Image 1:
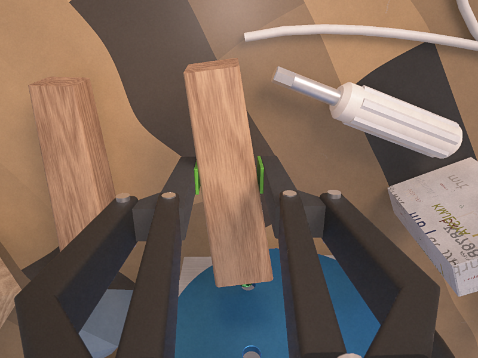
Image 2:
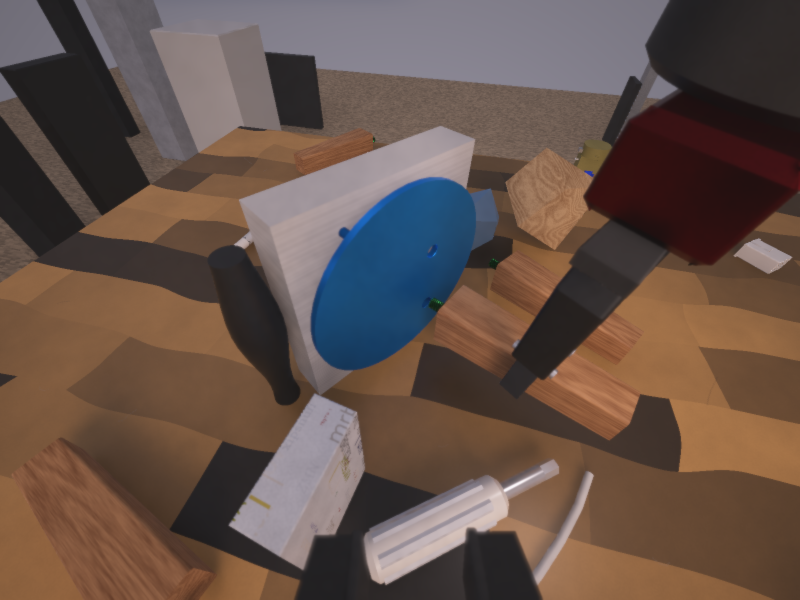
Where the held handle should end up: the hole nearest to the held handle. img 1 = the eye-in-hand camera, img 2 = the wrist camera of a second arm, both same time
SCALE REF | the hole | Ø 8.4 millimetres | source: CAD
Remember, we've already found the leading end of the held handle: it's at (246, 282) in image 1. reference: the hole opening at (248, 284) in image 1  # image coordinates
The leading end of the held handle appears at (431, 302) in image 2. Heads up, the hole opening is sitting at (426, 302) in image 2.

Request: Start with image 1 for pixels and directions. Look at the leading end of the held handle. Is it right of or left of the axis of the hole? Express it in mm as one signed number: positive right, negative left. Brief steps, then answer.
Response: Tip at (246, 282), hole at (248, 284)
Gap along the axis ≈ 3.4 mm
Pushed straight in, it lands at (246, 287)
Its miss has a component of 2.0 px left
Scale that way ≈ 1.73 px/mm
Offset = 2.0 / 1.73 = 1.2 mm
So: -1.2

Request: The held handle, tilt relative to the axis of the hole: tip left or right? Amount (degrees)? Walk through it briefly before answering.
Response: Tip at (246, 282)
50 mm back along its center line: (234, 209)
If it were straight, that would be at (246, 208)
The difference has a component of 12.1 px left
At about 1.99 px/mm, that's 12.1 / 1.99 = 6.1 mm
Its back end leans asin(6.1 / 50) = 7° that way, so its tip points right
So: Right, 7°

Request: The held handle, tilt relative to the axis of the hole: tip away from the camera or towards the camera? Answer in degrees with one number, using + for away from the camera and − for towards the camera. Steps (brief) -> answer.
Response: If it were straight, the held handle would be seen about 46° from end-on
It's seen about 46° from end-on
Its back end leans 46 - 46 = 0°
So: 0
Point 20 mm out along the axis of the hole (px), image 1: (248, 257)
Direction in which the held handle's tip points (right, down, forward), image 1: [0.12, 0.88, 0.46]
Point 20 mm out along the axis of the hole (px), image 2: (449, 319)
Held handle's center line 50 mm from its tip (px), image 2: (499, 342)
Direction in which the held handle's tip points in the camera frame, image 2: [-0.77, -0.46, 0.44]
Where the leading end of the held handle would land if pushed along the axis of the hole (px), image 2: (427, 299)

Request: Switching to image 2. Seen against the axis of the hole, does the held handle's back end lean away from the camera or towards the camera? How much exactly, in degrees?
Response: Away, 4°

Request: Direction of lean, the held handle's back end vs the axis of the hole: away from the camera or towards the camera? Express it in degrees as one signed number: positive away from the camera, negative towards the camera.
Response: 4
